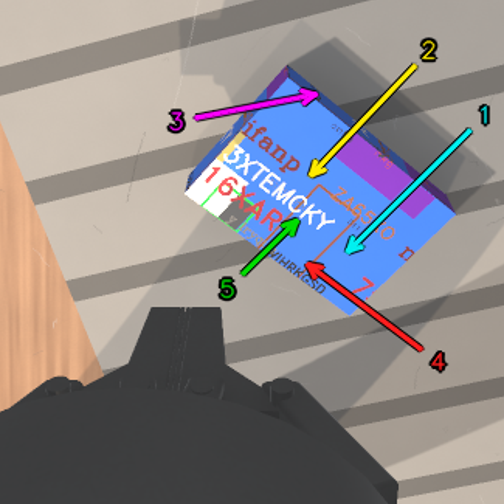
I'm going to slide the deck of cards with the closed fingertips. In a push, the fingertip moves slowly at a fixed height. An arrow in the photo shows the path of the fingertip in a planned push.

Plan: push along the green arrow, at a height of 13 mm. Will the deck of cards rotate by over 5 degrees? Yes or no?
No
